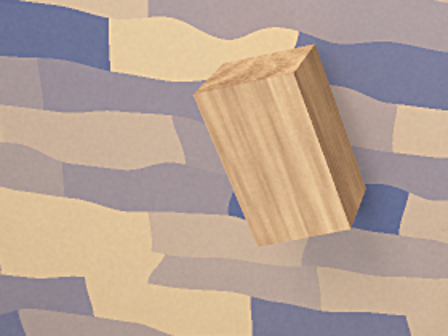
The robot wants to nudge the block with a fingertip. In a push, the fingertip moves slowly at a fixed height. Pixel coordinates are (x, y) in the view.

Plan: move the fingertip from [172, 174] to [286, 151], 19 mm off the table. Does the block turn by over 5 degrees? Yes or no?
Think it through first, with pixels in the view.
In the view, it goes mostly right.
The center of mass is at [286, 145]. Projected to the push's height, it's at [281, 152].
The push's line passes through the center of mass.
Pushing right, through the center of mass, slides it with almost no turn.
Answer: No
